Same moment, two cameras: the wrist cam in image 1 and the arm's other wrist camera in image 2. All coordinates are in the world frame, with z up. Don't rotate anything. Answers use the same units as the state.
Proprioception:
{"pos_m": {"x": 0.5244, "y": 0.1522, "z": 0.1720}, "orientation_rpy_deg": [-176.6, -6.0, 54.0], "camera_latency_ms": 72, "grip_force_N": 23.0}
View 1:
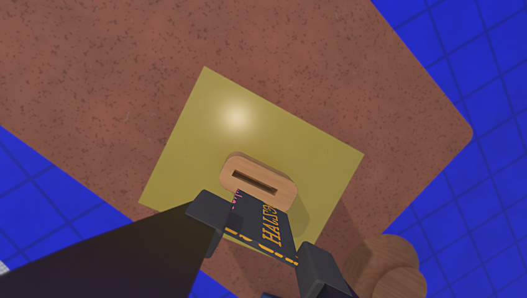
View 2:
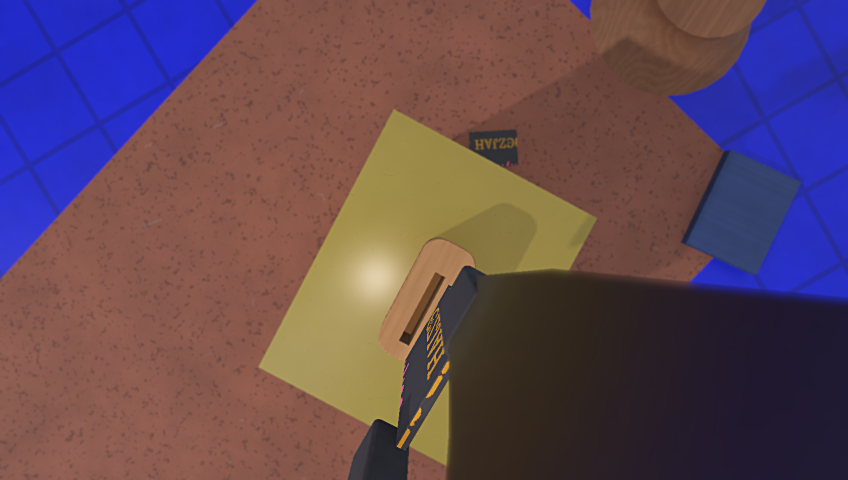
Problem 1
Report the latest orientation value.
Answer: [-176.6, -6.0, 54.0]

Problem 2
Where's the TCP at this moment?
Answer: {"x": 0.5244, "y": 0.1522, "z": 0.1720}
